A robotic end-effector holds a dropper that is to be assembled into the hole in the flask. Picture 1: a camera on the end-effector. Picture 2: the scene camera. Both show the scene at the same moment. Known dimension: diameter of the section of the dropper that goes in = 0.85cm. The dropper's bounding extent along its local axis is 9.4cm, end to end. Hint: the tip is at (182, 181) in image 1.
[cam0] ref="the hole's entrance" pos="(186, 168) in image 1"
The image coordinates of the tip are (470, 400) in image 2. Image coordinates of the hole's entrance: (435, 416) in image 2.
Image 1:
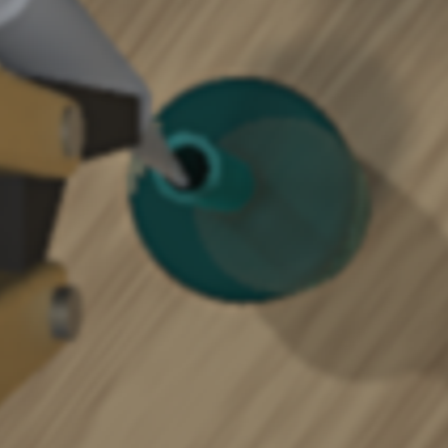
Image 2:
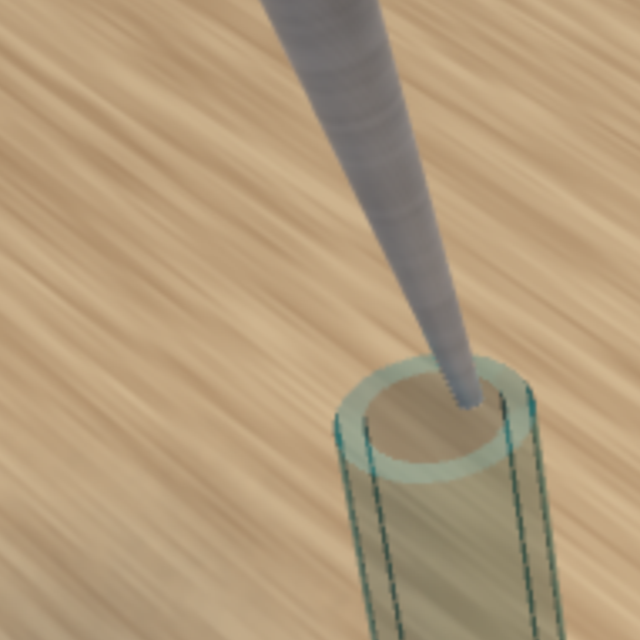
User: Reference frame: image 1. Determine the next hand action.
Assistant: Swing the dropper's rear end 10° toward the bottom of the picture, pivoting on its tip. Shift the dropper 3 mm toward the top of the picture. Then push it straight in.
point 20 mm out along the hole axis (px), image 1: (161, 158)
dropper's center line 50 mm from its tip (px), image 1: (103, 99)
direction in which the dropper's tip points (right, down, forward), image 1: [0.35, 0.34, 0.87]
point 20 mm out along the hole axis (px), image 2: (396, 165)
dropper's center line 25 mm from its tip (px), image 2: (352, 84)
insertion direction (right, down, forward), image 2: [0.02, 0.80, 0.60]
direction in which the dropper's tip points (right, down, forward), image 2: [0.19, 0.78, 0.59]
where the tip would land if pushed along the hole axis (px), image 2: (473, 421)
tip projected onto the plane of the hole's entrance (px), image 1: (184, 182)
